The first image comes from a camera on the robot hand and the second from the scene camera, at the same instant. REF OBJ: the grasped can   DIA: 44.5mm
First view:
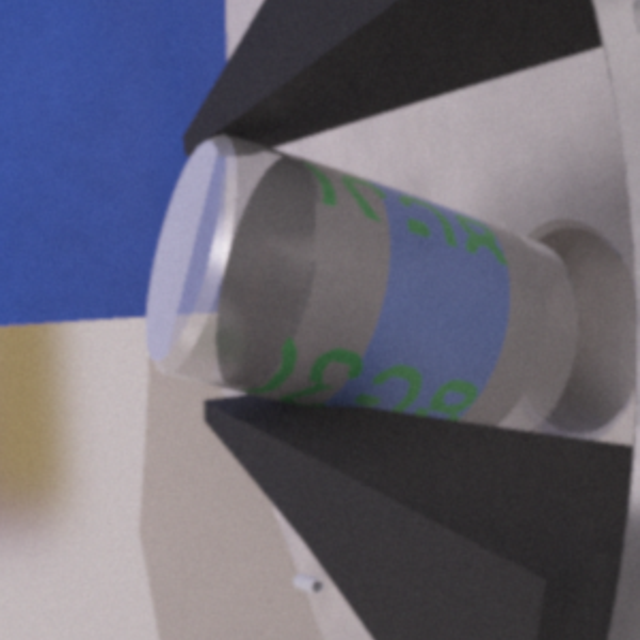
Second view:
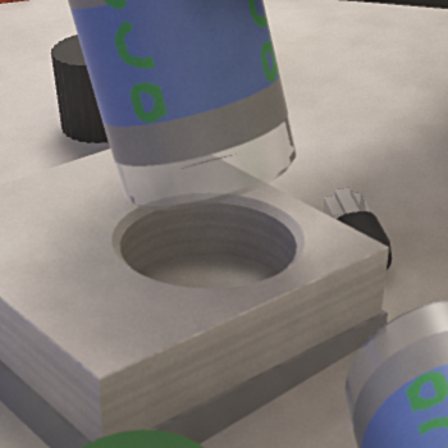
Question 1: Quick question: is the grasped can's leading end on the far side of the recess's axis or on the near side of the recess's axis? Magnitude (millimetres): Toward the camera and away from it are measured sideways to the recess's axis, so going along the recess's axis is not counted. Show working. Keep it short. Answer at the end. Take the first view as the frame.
The first view: leading end at (513, 345), recess at (564, 332)
The second view: leading end at (211, 179), recess at (208, 237)
Let g be the gap along the axis, d the offset away from the first view's camera, and s the offset downward in the first view
s ≈ 1.1 mm
In the first view it looks 12.1 mm out along the axis: 0.7 g + 0.72 d = 12.1
In the second view it looks 14.4 mm out along the axis: 0.87 g - 0.42 d - 0.26 s = 14.4
Solving: g = 17.0 mm, d = 0.3 mm
=> 0.3 mm to the far side
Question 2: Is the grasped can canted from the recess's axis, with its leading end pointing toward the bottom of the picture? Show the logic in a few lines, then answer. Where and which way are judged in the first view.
Leading end at (513, 345)
50 mm back along its center line: (325, 289)
If it were straight, that would be at (321, 372)
The difference has a component of 81.6 px toward the top of the picture
At about 5.33 px/mm, that's 81.6 / 5.33 = 15.3 mm
Its rear end leans asin(15.3 / 50) = 18° that way, so its leading end points toward the bottom of the picture
=> yes
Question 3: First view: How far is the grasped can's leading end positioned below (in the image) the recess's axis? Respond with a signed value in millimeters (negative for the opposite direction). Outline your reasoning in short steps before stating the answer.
Leading end at (513, 345), recess at (564, 332)
Gap along the axis ≈ 17.0 mm
Pushed straight in, it lands at (564, 337)
Its miss has a component of 4.9 px toward the bottom of the picture
Scale that way ≈ 4.49 px/mm
Offset = 4.9 / 4.49 = 1.1 mm
=> 1.1
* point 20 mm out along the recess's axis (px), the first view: (504, 341)
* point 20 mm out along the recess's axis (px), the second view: (208, 167)
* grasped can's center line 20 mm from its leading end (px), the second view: (192, 103)
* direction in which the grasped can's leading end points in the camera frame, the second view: [0.25, 0.90, 0.37]
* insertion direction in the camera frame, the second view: [0.00, 0.84, 0.55]
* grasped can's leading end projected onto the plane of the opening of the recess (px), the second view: (211, 238)
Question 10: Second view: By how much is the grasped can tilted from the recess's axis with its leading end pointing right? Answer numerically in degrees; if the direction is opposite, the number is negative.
15
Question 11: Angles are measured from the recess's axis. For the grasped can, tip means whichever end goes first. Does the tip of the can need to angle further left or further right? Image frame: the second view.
Further left
